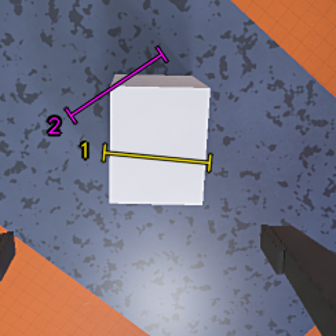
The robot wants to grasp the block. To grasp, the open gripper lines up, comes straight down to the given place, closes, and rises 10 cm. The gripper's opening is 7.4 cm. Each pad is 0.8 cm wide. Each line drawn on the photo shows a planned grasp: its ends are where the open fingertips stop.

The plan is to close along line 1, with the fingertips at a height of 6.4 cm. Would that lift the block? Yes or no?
Yes
